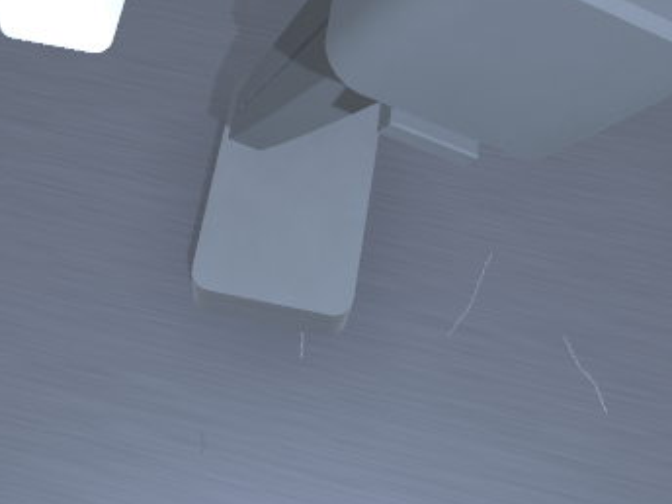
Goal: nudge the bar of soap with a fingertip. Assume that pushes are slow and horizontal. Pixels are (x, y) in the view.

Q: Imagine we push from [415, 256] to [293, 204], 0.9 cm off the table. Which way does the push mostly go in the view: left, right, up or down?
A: left

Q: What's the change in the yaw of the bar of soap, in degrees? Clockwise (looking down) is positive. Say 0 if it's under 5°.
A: 0
